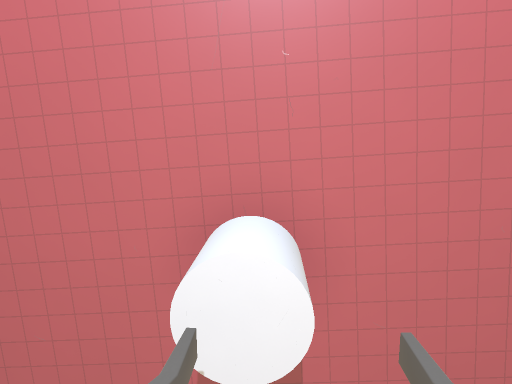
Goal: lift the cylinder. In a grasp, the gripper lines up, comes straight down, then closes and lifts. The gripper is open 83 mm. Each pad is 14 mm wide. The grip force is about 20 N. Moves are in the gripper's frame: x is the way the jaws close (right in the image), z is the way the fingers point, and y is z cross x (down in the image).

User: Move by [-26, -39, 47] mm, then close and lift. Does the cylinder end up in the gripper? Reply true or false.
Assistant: false

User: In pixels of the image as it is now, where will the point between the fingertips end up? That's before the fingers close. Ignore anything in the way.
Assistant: [243, 224]

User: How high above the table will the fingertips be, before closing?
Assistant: 45 mm

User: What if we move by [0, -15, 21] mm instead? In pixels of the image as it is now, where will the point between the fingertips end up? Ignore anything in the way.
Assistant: [294, 288]

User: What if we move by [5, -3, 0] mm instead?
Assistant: [308, 340]
